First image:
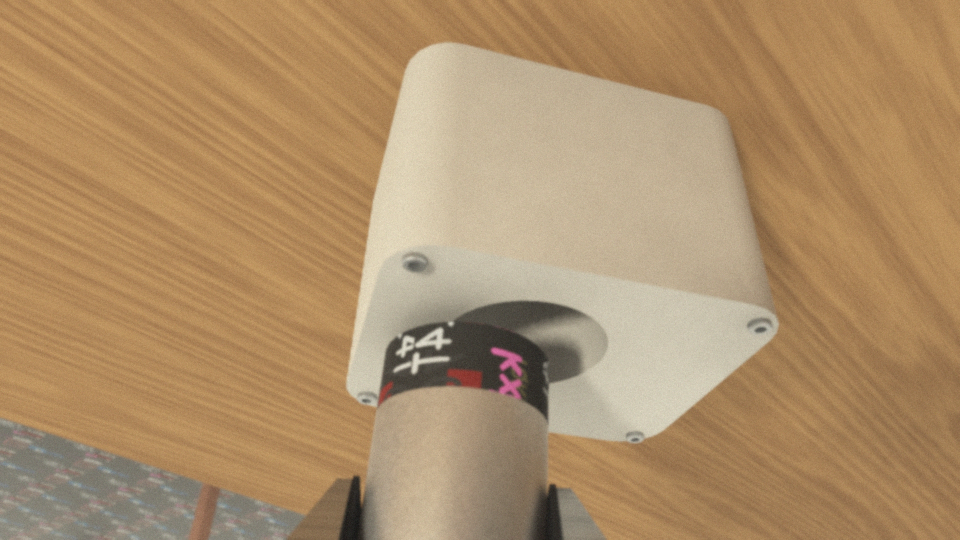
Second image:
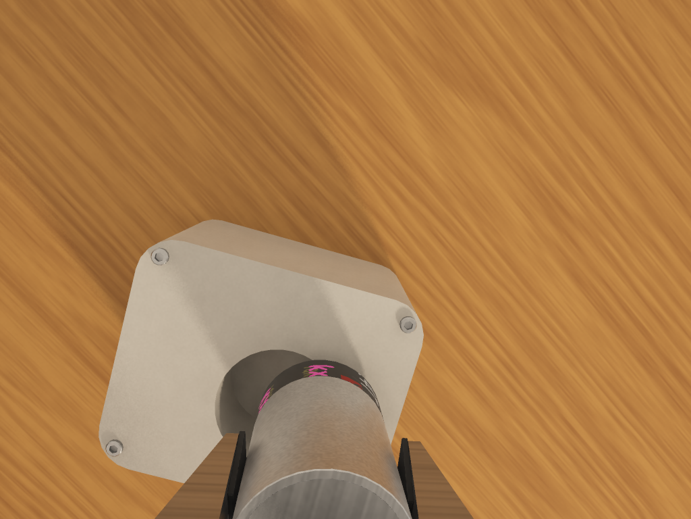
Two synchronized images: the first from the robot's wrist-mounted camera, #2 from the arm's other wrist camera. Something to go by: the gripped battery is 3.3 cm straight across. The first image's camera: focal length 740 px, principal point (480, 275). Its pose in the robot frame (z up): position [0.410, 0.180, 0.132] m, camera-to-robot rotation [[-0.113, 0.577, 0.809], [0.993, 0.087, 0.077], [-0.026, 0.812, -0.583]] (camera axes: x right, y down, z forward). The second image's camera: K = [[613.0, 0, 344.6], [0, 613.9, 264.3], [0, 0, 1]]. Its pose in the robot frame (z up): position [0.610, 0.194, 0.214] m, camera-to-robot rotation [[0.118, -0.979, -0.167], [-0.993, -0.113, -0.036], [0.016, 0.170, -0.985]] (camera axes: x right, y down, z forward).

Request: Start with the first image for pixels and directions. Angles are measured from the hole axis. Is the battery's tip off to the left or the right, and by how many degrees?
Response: The right, 2°
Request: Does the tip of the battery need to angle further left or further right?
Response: Further left
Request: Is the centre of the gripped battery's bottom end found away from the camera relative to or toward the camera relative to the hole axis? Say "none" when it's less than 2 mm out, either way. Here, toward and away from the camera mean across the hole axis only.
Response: none
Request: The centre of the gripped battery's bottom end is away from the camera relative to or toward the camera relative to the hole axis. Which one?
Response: Toward
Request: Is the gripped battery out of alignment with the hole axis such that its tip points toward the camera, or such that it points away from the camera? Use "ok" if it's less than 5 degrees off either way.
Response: ok
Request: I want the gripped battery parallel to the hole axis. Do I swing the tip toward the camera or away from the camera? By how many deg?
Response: Away, 1 degree
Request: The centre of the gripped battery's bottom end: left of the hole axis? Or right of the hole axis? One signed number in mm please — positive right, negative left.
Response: -11.6
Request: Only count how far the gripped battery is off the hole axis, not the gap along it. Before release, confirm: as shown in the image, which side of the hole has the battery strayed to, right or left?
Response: Left
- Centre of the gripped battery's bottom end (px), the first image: (466, 362)
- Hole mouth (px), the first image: (524, 346)
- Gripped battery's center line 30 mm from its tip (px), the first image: (454, 511)
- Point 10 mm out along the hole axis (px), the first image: (524, 390)
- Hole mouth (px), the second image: (277, 409)
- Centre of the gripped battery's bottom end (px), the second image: (319, 418)
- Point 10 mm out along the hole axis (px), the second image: (273, 425)
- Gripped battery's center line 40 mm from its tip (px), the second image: (321, 496)
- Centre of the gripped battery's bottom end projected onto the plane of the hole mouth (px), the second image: (319, 412)
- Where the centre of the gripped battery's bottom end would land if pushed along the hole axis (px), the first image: (467, 343)
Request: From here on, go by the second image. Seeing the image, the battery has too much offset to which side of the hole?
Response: The right
